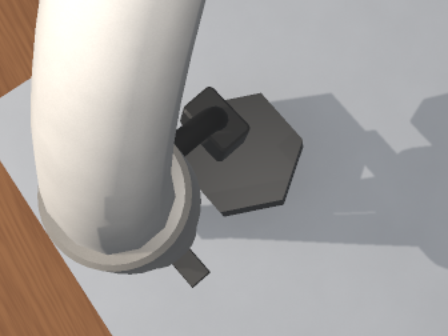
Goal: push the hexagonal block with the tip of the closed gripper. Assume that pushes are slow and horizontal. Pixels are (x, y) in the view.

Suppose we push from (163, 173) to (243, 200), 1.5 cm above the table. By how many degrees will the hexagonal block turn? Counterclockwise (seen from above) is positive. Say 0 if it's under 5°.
38
